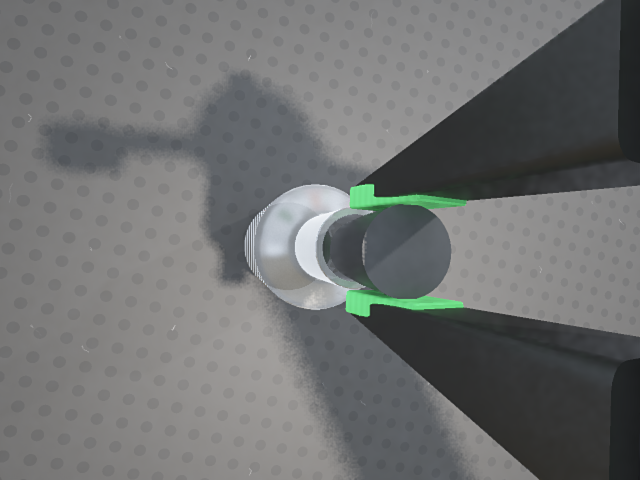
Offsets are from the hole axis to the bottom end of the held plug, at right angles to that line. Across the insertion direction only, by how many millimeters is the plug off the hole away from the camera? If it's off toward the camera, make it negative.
+0.7 mm

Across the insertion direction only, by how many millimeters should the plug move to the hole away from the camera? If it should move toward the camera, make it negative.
-0.7 mm

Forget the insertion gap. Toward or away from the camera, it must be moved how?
Toward the camera

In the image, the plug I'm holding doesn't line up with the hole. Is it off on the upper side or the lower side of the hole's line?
lower
